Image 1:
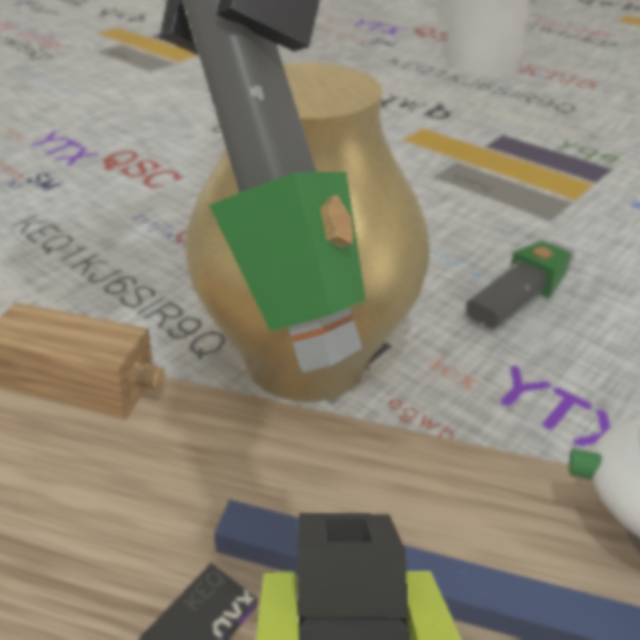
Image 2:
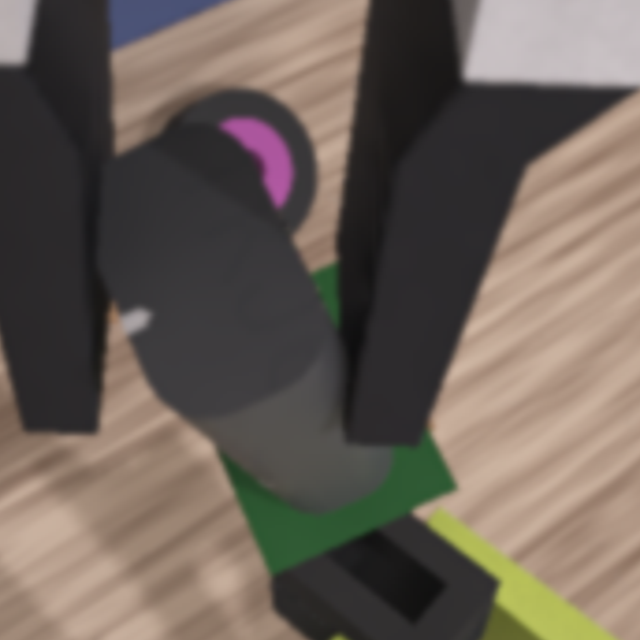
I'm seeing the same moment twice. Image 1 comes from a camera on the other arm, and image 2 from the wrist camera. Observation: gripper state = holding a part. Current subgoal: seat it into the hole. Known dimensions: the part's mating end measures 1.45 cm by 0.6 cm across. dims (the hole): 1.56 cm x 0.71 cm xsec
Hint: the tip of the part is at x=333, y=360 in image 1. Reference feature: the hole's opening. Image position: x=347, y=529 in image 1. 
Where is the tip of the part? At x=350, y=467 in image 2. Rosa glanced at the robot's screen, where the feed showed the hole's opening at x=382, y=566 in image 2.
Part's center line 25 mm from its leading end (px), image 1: x=293, y=228
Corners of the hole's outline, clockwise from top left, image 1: x=325, y=519, x=365, y=519, x=372, y=542, x=327, y=541
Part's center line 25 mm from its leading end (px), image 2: x=320, y=428
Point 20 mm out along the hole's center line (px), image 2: x=388, y=508
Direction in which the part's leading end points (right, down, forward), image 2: [0.21, 0.26, 0.94]
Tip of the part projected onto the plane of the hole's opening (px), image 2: x=347, y=553
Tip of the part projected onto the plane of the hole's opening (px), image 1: x=337, y=523
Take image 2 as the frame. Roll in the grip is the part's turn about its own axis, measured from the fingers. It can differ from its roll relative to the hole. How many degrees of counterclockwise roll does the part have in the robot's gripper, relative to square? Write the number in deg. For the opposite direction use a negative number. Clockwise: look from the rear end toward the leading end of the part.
25
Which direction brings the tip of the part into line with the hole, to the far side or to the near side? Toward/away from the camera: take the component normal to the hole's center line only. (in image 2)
Near side
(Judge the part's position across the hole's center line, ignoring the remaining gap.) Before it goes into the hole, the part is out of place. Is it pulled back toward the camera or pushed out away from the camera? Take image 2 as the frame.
Pushed out
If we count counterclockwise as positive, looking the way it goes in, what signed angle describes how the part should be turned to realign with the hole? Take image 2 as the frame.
27°
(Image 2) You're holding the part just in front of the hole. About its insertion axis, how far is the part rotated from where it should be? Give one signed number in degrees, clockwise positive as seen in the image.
+27°
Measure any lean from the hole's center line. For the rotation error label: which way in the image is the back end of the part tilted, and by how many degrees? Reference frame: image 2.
Left, 6°
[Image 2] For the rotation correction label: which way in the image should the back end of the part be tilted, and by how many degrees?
Right, 6°
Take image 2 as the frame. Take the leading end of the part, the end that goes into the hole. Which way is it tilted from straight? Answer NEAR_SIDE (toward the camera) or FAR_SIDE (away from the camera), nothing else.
FAR_SIDE
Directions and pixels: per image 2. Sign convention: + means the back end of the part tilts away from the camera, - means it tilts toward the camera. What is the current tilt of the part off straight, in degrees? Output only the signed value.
-15
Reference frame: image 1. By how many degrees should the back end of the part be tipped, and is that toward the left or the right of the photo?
16°, toward the right.
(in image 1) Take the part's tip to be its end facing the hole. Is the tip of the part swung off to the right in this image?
Yes.
